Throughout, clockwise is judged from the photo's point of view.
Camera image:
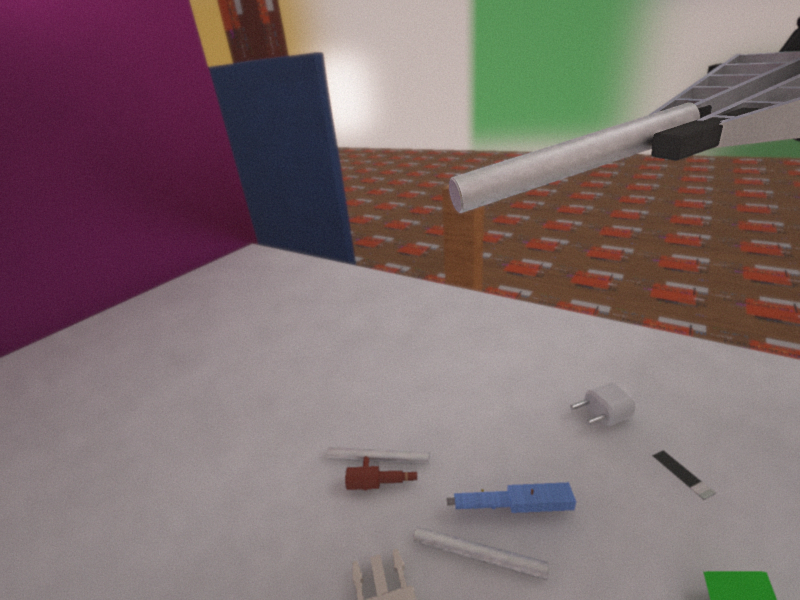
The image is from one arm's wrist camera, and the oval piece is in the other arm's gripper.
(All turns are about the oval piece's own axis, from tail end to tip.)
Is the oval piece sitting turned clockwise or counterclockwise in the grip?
Counterclockwise
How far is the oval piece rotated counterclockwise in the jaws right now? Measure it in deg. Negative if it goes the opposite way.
18
